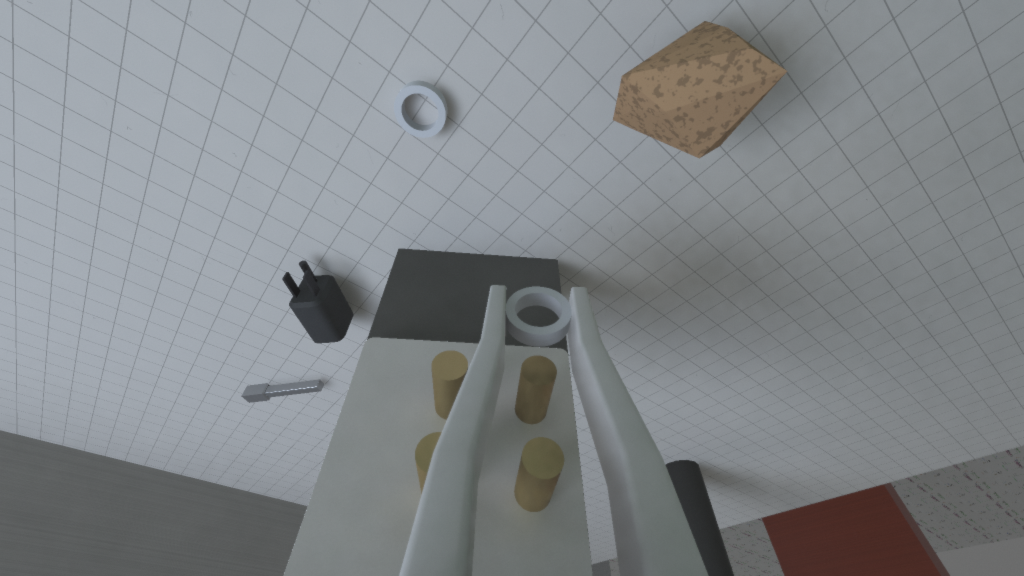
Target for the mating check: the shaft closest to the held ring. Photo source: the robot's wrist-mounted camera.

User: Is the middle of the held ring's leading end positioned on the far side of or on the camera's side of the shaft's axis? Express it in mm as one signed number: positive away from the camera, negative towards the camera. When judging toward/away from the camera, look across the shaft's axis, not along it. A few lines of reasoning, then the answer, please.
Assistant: Leading end at (537, 321), shaft at (539, 369)
Gap along the axis ≈ 14.5 mm
Pushed straight on, it lands at (532, 346)
Its miss has a component of 21.6 px away from the camera
Scale that way ≈ 2.06 px/mm
Offset = 21.6 / 2.06 = 10.5 mm
So: 10.5
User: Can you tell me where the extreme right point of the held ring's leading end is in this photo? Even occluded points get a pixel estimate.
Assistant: (569, 327)
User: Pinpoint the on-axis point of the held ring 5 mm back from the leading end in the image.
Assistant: (538, 312)
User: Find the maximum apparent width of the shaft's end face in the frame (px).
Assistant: 36 px
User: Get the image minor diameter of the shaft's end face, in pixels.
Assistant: 29 px
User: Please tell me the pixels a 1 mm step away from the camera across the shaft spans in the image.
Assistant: 2.2
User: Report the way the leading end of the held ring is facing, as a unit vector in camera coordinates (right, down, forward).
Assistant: [-0.02, 0.73, 0.69]
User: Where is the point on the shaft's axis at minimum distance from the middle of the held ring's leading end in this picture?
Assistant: (544, 345)
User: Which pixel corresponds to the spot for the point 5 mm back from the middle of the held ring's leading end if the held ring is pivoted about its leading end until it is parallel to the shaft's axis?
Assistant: (539, 312)
